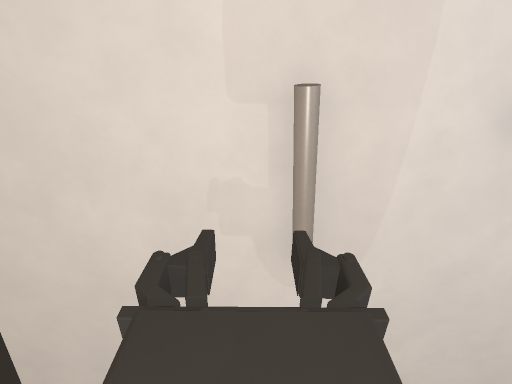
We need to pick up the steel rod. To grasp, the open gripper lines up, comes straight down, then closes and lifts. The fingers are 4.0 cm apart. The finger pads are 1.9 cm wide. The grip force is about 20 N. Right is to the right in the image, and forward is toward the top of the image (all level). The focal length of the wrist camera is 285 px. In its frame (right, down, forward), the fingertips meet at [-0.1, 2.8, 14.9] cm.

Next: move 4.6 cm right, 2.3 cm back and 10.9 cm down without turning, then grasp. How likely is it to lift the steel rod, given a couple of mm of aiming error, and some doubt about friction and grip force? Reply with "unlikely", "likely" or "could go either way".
could go either way

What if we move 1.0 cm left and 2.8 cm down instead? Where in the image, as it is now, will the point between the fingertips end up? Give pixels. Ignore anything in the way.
[237, 217]

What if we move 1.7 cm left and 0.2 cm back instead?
[221, 248]

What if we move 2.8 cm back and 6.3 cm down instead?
[254, 224]

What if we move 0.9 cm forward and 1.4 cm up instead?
[253, 249]

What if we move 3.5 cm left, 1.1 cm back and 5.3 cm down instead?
[203, 212]

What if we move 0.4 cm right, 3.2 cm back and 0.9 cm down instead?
[260, 279]

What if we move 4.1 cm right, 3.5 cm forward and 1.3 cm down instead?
[333, 173]

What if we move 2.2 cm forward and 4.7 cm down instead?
[253, 172]
